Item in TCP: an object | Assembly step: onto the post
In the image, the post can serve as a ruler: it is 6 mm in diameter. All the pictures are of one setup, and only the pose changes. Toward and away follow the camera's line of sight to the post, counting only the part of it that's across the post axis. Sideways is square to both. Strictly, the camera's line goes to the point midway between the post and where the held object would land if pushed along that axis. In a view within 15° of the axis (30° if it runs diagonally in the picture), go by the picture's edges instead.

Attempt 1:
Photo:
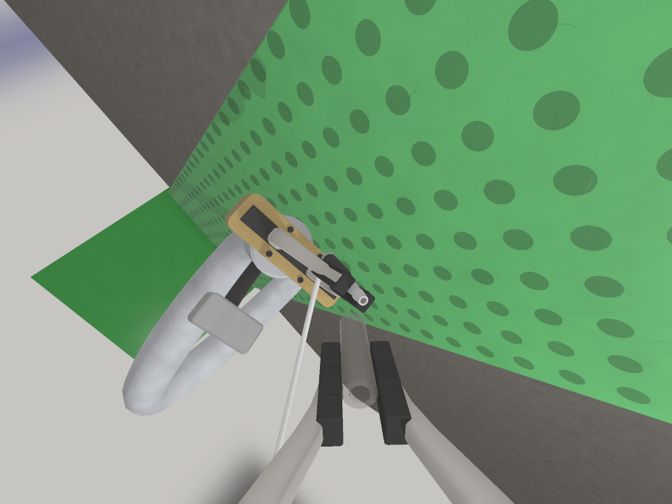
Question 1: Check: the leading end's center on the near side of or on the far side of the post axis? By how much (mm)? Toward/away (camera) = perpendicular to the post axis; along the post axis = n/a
far side, 2 mm

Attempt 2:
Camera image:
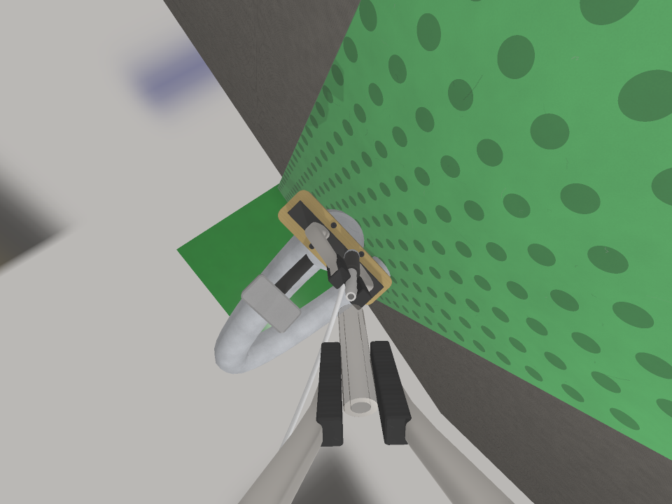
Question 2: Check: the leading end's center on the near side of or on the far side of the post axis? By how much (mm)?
far side, 2 mm

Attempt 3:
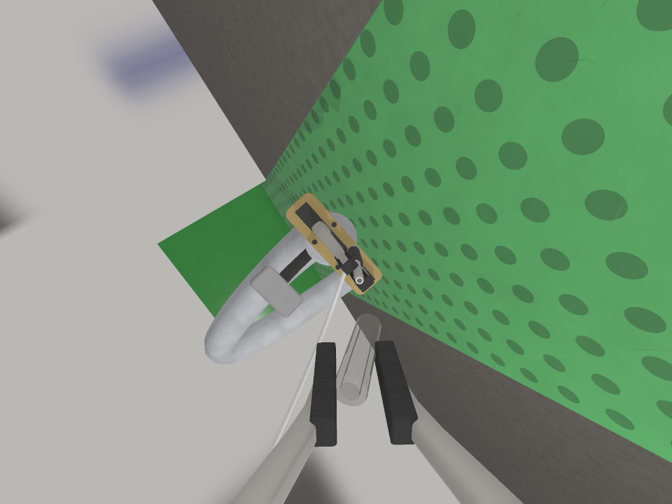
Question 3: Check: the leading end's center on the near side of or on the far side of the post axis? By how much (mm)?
0 mm

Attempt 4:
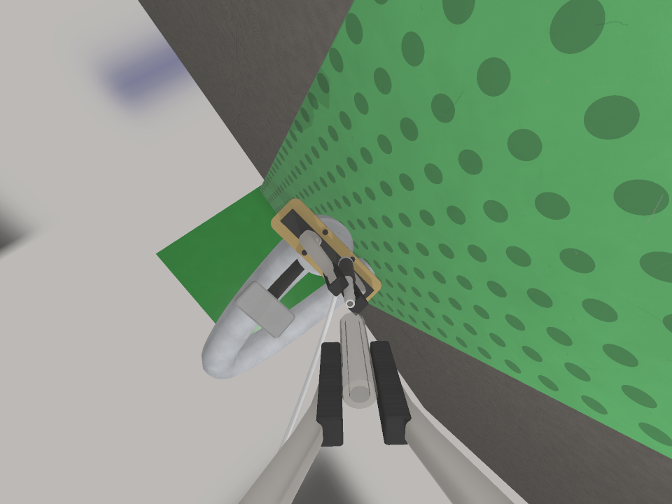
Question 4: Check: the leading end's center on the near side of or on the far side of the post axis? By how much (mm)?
0 mm

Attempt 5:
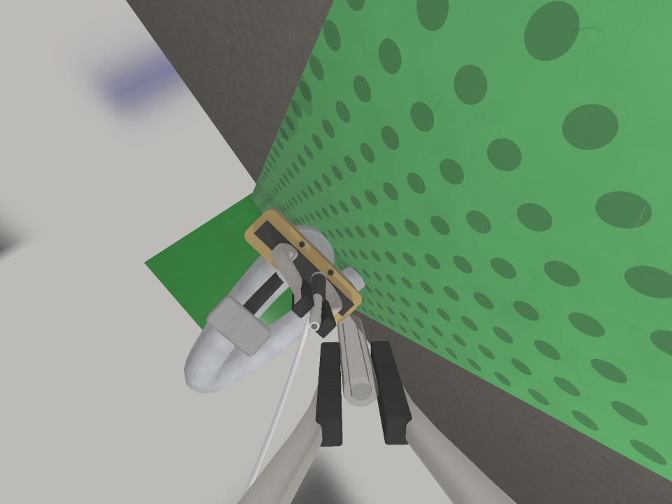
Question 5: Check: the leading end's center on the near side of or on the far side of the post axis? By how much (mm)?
near side, 4 mm

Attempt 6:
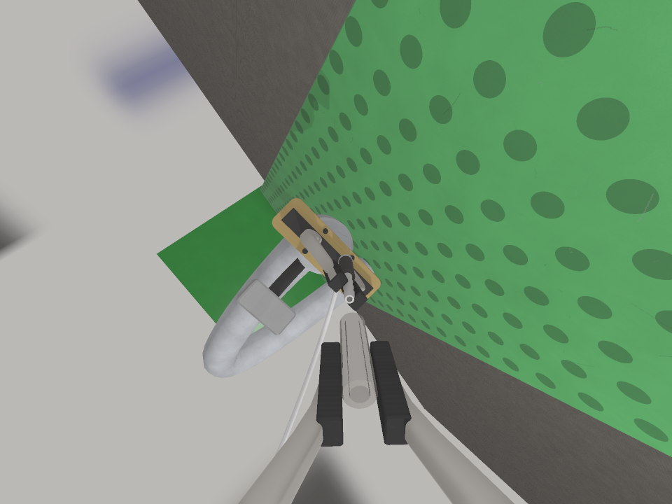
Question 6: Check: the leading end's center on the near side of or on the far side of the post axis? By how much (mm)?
0 mm

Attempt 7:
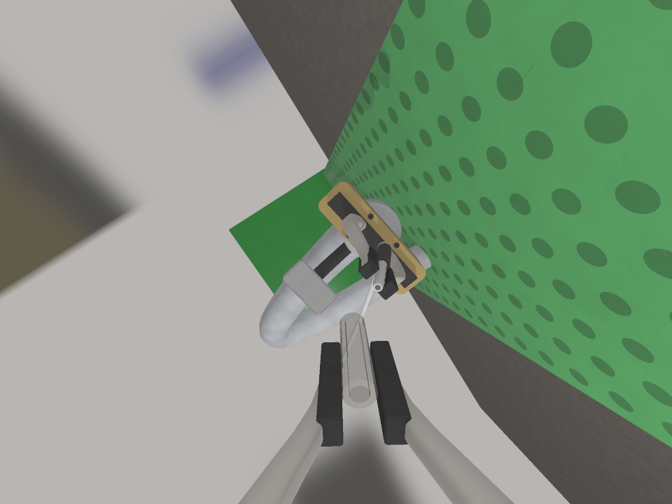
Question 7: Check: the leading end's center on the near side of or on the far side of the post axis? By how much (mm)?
far side, 7 mm

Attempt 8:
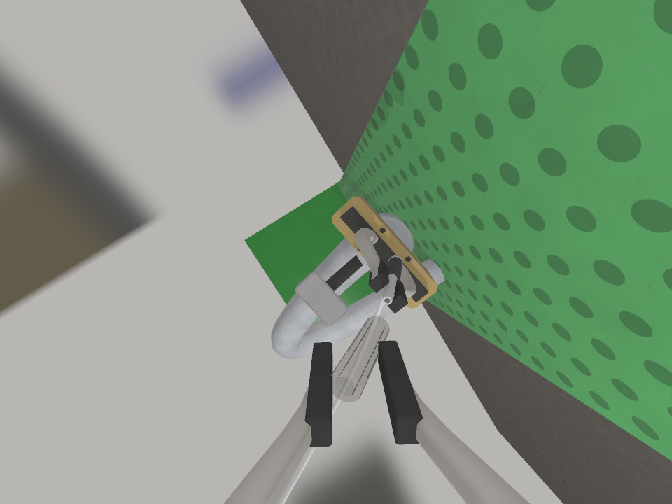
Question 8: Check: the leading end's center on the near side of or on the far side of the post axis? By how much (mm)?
0 mm
